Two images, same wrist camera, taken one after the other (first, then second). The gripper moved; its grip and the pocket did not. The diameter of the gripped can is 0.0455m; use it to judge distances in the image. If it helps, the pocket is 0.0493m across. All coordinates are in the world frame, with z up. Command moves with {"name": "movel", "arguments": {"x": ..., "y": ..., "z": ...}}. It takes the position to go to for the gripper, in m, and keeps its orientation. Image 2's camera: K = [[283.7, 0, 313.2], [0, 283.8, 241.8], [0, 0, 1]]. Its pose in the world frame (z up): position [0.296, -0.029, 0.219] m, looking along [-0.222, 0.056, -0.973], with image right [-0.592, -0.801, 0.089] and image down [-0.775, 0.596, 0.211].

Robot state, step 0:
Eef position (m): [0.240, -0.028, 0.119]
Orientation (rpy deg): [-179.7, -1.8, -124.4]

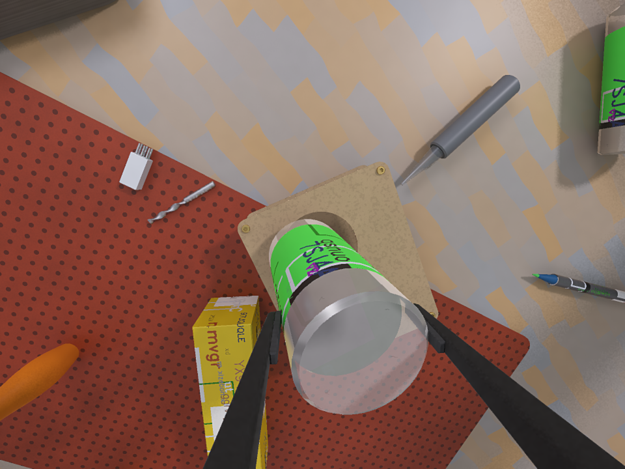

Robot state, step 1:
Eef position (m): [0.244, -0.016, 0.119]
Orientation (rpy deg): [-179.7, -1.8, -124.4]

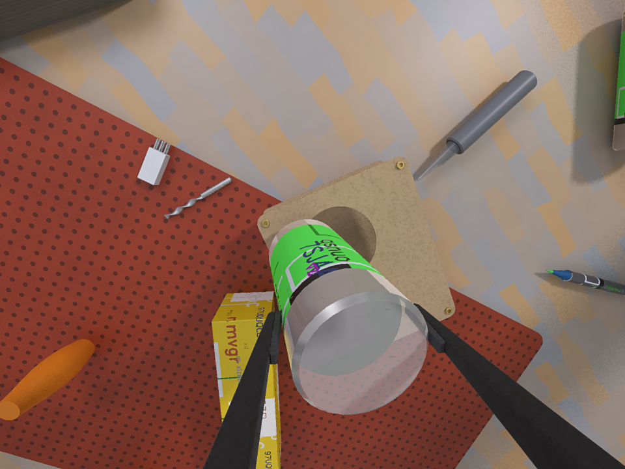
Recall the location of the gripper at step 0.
[0.240, -0.028, 0.119]

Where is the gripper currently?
[0.244, -0.016, 0.119]

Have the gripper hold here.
{"name": "movel", "arguments": {"x": 0.244, "y": -0.016, "z": 0.119}}
